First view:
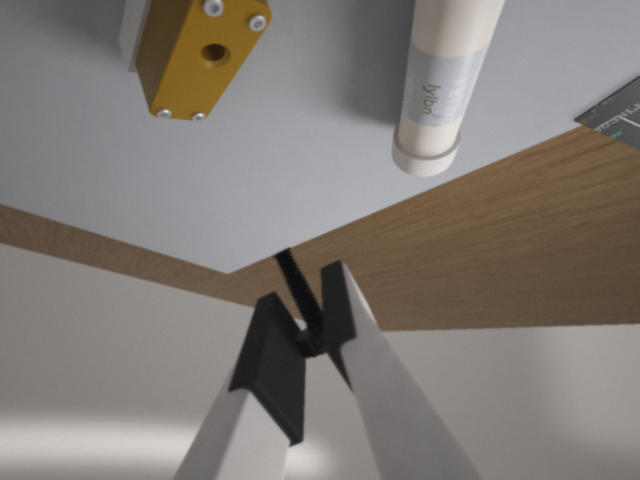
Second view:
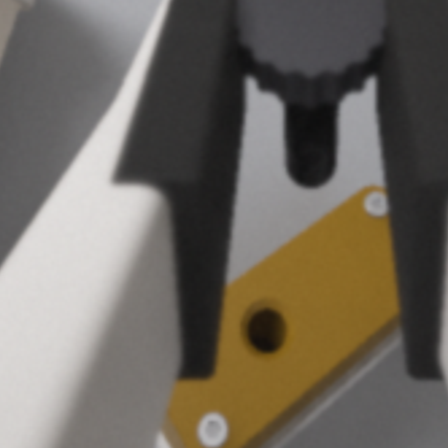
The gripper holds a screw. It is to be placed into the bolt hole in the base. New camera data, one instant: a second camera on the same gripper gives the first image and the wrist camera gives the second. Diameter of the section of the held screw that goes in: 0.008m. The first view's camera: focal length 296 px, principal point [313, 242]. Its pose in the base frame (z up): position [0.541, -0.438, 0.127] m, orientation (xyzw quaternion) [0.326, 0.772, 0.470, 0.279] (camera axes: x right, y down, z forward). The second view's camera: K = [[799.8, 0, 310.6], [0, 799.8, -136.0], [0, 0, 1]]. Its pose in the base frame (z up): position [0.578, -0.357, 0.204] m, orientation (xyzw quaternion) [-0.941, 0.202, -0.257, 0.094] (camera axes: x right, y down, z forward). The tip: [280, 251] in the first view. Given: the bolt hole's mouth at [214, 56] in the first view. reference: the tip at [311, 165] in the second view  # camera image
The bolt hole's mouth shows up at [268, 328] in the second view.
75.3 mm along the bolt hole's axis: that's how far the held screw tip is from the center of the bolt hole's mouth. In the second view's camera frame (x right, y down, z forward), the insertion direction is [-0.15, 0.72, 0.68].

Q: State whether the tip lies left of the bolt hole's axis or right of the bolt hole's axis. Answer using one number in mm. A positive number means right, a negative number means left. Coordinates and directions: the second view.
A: -2
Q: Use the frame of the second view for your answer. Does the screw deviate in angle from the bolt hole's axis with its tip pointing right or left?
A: Right
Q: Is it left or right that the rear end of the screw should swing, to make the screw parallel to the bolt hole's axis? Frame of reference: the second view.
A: Right
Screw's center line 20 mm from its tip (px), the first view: [306, 302]
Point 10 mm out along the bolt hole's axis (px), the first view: [222, 81]
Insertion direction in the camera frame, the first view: [-0.30, -0.95, 0.05]
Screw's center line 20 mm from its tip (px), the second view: [311, 86]
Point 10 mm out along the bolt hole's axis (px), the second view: [273, 312]
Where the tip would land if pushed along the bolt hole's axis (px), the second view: [259, 328]
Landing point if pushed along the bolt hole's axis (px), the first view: [218, 54]
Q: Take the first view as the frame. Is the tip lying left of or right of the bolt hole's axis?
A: Right
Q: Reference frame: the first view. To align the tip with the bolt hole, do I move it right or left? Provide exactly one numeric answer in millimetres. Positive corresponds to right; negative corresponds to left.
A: -2
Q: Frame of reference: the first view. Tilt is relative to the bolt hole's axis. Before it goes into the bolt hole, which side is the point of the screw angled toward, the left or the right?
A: It's angled toward the left.
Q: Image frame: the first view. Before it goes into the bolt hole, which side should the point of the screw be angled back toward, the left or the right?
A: It should be angled back toward the right.
